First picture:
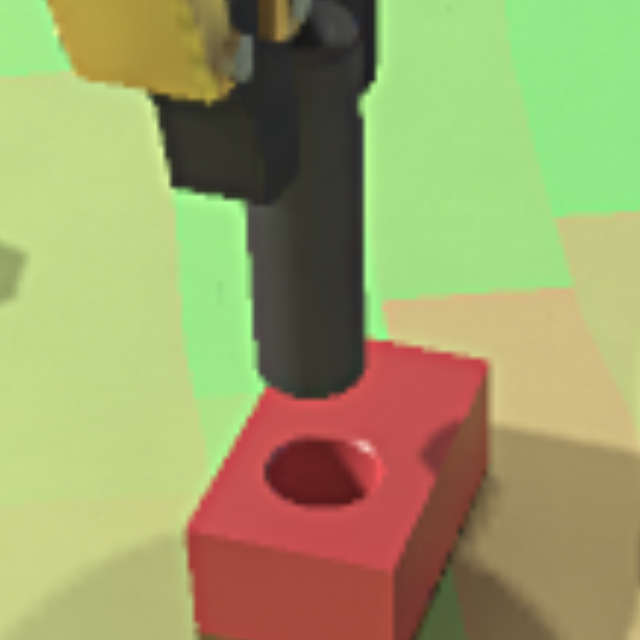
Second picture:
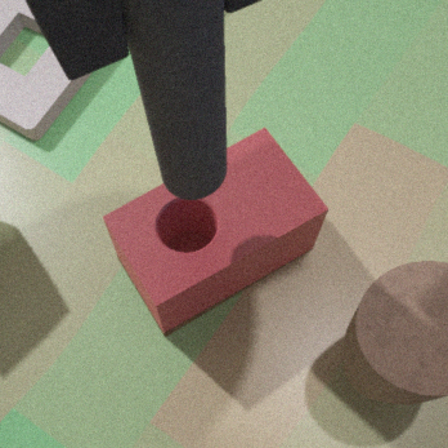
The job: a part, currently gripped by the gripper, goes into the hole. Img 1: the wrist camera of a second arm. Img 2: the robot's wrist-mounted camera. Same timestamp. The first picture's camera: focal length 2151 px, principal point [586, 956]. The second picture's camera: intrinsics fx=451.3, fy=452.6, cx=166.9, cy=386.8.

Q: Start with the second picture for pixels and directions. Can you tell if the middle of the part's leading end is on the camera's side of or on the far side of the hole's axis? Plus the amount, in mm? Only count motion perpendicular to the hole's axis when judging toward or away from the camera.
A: 4 mm to the far side

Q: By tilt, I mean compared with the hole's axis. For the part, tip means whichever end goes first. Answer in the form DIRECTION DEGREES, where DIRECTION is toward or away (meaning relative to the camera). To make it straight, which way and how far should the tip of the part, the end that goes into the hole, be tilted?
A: toward 4

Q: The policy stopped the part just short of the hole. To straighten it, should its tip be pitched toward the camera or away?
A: Its tip should be pitched toward the camera.

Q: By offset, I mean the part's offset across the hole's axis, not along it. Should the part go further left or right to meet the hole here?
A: left

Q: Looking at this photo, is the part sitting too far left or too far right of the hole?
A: It's sitting too far right.

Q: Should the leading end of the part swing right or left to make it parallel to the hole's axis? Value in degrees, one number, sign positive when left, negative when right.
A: 3

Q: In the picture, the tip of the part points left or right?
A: right
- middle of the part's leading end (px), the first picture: [311, 362]
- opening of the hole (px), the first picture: [323, 470]
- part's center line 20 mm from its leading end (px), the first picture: [305, 231]
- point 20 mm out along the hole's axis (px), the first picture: [316, 341]
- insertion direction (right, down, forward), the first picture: [-0.05, 0.63, 0.77]
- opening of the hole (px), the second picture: [187, 224]
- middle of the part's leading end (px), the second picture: [193, 169]
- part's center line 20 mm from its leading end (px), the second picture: [183, 95]
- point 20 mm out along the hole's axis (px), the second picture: [181, 165]
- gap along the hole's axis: 14 mm
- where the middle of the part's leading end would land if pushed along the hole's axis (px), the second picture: [196, 209]
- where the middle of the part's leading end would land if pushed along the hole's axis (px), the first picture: [316, 450]
